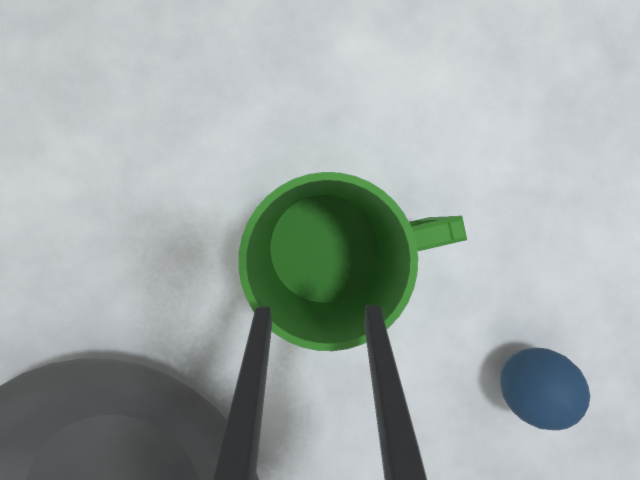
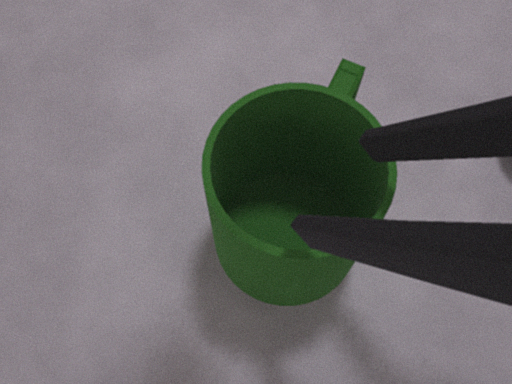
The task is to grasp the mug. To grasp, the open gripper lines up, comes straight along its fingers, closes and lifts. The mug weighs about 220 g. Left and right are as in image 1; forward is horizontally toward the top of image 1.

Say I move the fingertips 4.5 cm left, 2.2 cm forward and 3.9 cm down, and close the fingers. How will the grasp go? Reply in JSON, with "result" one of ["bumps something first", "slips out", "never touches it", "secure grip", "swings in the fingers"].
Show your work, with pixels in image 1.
Open fingertips: (190, 254) and (265, 253)
Their height above the table: 6.4 cm
Way in: a finger hits the mug at (264, 311).
Answer: {"result": "bumps something first"}
